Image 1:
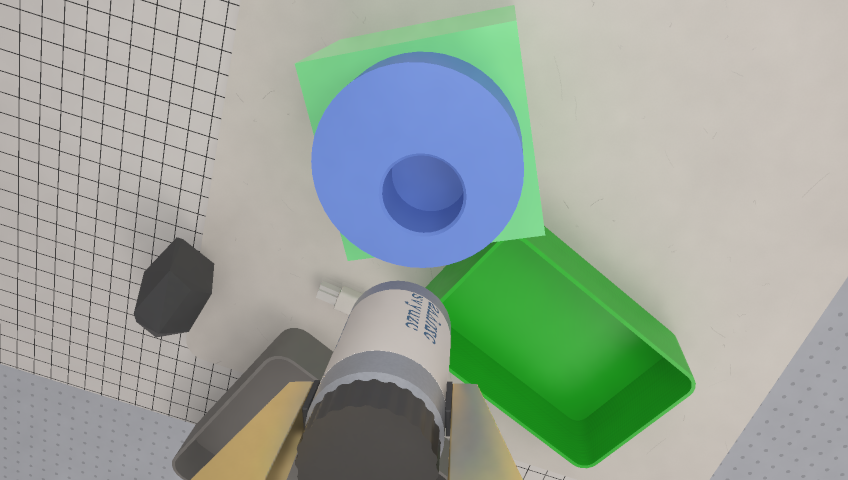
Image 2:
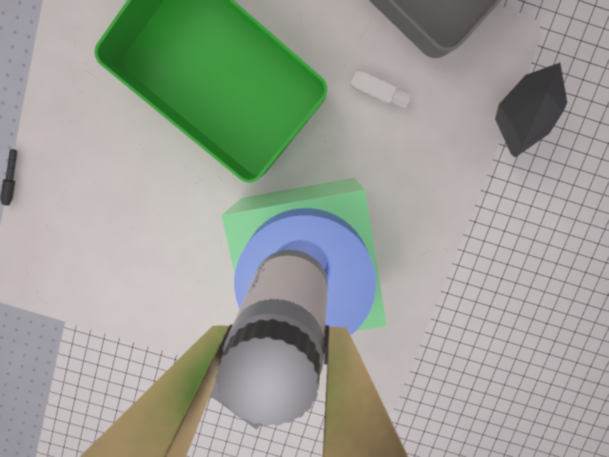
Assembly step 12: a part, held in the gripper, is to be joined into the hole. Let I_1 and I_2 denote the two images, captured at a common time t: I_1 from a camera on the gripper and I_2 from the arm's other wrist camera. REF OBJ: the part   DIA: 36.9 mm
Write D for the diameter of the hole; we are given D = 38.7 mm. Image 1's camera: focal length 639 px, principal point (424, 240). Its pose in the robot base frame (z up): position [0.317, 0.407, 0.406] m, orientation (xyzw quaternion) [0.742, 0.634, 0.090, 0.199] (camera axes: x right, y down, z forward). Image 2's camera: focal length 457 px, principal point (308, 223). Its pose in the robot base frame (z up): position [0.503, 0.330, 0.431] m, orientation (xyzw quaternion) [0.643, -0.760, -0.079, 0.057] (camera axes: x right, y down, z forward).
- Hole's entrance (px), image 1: (422, 196)
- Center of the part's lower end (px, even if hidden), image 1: (400, 326)
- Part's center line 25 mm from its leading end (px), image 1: (392, 359)
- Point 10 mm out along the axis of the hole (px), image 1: (419, 203)
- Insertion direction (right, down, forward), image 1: [0.12, -0.41, 0.90]
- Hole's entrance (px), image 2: (300, 269)
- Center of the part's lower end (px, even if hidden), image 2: (291, 282)
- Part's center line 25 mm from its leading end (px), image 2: (285, 306)
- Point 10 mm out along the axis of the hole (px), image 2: (300, 273)
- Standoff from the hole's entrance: 84.8 mm
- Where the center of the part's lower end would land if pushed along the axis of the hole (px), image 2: (297, 243)
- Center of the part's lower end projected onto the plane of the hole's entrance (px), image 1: (427, 232)

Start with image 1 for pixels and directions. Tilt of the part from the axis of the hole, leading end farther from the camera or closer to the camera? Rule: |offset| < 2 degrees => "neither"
Farther

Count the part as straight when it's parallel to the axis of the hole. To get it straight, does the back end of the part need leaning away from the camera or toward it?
Away from the camera

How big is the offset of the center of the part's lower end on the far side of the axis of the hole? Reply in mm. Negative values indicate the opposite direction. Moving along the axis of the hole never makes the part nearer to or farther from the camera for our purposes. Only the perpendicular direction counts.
17.2

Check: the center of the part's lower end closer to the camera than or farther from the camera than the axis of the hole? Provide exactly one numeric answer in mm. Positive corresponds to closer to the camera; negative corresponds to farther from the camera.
-17.2

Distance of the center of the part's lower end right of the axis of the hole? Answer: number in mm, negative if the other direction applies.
7.3

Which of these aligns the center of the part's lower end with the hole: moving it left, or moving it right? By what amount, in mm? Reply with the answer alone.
7.3 mm left
